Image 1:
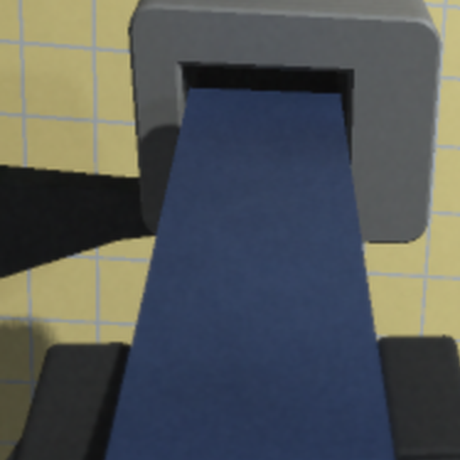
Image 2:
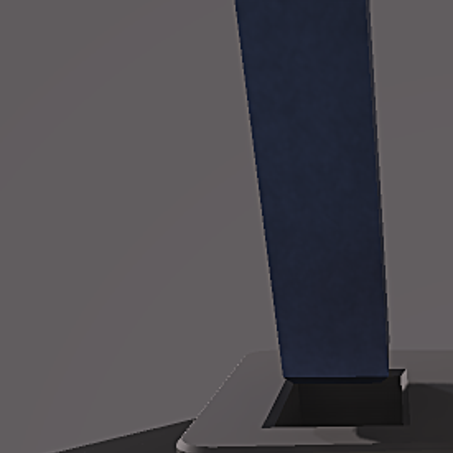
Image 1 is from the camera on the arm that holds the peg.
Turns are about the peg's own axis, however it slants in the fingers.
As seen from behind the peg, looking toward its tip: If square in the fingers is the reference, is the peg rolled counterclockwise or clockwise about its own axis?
Clockwise
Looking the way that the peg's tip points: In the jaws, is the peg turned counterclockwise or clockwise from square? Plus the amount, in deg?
Clockwise, 2.1°
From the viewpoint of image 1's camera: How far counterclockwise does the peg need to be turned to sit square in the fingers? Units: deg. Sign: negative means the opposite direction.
2.1
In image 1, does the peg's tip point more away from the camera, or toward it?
Away
